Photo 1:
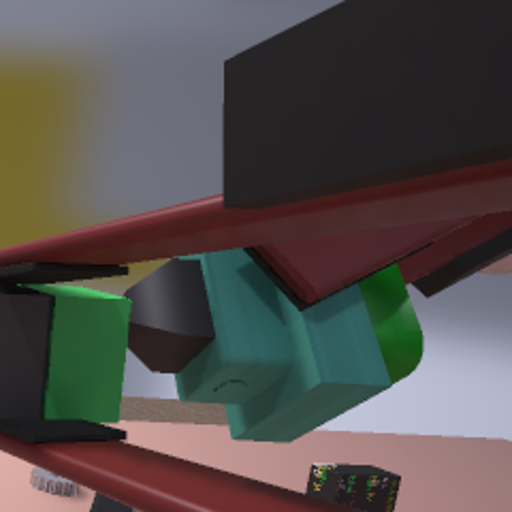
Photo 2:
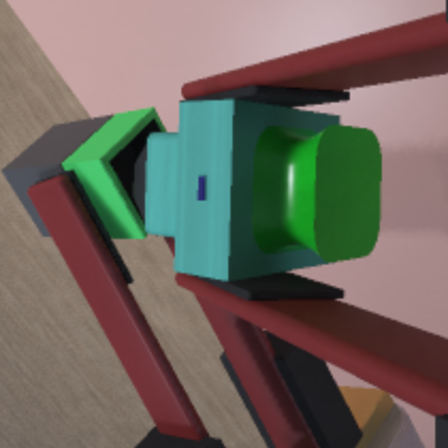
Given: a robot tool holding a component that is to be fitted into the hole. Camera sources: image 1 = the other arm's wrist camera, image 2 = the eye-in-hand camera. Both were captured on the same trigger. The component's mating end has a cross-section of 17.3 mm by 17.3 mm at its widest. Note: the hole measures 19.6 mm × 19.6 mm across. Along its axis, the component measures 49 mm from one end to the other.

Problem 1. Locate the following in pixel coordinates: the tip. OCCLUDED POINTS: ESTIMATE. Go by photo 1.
(122, 314)

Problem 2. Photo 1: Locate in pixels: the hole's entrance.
(99, 350)

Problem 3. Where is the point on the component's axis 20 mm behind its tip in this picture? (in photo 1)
(220, 319)

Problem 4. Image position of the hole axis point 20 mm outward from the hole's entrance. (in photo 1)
(193, 353)

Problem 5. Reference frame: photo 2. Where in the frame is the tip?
(144, 180)

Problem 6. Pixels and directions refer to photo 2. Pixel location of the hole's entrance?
(150, 171)

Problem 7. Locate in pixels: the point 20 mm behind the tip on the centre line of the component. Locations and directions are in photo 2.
(215, 184)

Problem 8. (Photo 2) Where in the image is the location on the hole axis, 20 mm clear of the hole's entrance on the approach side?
(213, 166)

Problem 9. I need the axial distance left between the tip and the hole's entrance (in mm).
5

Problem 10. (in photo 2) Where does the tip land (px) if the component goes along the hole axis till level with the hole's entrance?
(129, 181)

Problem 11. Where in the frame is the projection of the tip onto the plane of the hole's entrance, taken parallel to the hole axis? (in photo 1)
(98, 313)

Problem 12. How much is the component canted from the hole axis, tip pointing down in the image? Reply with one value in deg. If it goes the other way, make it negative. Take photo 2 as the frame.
-5

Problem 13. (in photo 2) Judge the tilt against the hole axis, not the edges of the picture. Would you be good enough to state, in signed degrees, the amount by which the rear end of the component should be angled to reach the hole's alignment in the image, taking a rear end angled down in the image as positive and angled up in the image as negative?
-5°

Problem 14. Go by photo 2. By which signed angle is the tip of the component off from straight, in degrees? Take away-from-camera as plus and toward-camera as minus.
-3°

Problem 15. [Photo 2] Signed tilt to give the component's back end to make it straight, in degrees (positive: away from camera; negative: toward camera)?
-3°

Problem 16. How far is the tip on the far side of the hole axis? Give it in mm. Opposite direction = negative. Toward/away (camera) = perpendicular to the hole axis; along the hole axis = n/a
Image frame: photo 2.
-7

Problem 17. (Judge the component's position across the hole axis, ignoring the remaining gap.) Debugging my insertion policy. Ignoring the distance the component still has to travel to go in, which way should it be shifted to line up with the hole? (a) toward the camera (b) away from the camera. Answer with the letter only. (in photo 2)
b

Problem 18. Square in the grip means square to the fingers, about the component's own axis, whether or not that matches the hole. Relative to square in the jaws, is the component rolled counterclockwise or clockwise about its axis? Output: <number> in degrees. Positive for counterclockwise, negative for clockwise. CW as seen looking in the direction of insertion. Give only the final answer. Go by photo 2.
0
